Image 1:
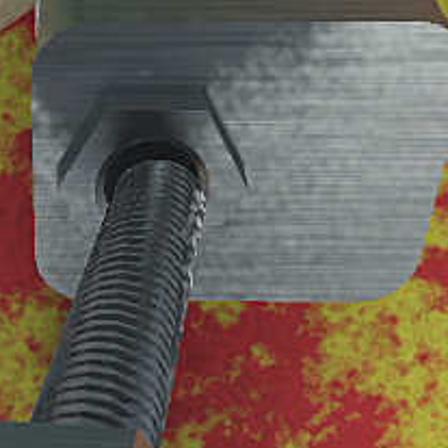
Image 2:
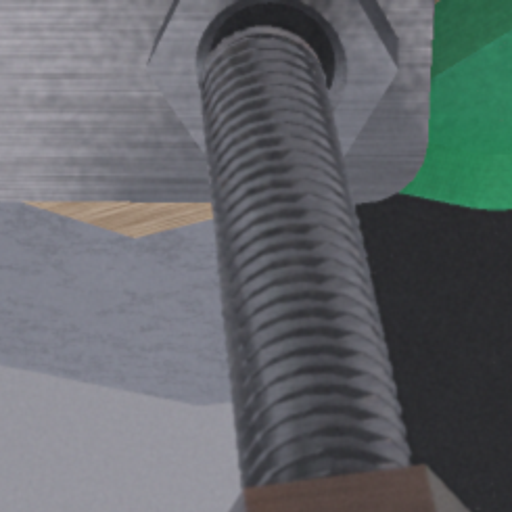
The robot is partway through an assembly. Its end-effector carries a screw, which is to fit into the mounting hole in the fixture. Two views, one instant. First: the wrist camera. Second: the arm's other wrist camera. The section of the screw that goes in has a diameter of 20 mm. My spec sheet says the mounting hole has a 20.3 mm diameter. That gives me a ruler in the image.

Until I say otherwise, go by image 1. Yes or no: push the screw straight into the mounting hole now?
No. Swing the screw's rear end 8° right and 6° to the far side, pivoting on its leading end. Move the screw 1.1 mm left. Then slide it straight in.
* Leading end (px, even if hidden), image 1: (158, 203)
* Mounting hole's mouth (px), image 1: (152, 190)
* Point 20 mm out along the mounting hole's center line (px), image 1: (155, 240)
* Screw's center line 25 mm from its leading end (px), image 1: (143, 257)
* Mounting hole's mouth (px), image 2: (271, 70)
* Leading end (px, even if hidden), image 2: (261, 81)
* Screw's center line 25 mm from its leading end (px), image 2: (276, 170)
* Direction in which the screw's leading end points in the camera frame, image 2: [-0.11, -0.72, 0.68]
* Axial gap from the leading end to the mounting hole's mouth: 4.8 mm
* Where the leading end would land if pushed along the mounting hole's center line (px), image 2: (264, 68)
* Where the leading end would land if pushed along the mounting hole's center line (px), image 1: (157, 191)

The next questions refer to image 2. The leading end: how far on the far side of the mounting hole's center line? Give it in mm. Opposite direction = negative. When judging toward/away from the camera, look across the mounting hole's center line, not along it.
-0.1
